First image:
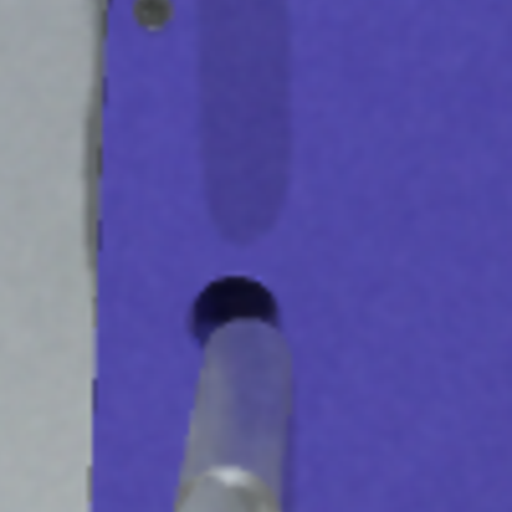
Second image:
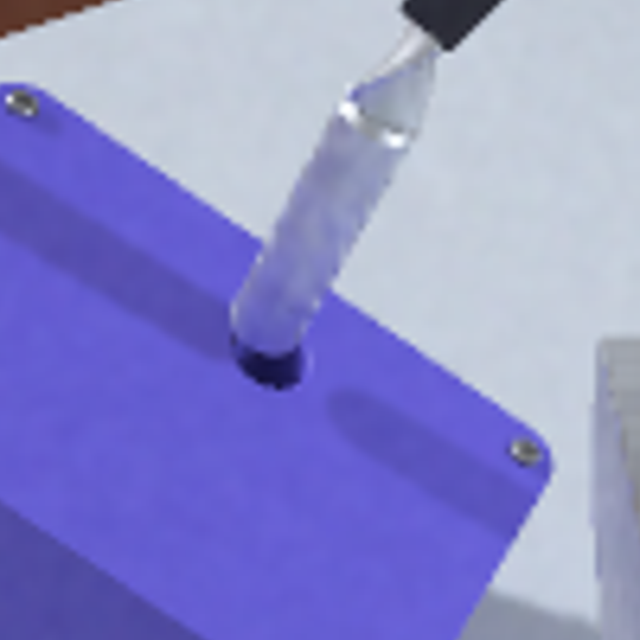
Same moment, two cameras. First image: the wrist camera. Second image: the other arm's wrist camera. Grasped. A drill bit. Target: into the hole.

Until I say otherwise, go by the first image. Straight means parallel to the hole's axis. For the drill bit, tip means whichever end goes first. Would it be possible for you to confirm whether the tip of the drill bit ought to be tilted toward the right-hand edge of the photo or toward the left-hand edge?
It ought to be tilted toward the left-hand edge.

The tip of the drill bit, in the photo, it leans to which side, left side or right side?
right

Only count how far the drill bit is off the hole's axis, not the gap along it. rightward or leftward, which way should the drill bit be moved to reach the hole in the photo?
leftward

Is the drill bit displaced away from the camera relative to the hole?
Yes
